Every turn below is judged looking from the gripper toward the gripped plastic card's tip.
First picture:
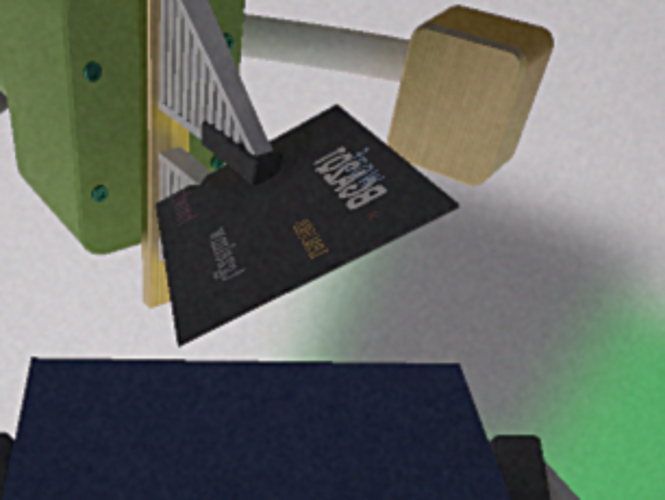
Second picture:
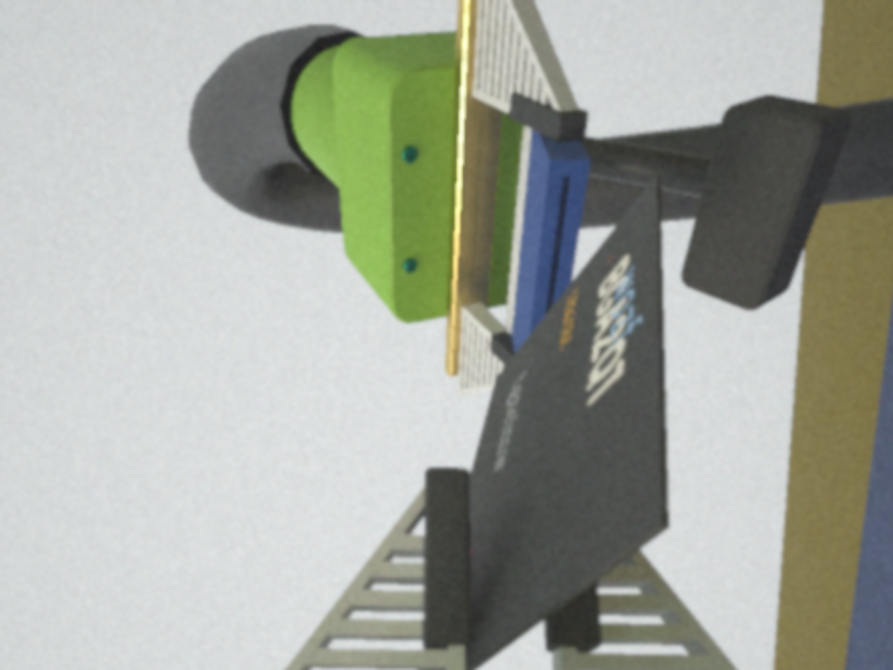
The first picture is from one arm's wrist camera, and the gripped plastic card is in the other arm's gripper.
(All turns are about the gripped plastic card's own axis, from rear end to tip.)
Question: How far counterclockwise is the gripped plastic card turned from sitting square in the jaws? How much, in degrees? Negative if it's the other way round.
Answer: -27
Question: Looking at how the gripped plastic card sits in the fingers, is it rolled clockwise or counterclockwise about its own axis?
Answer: Clockwise
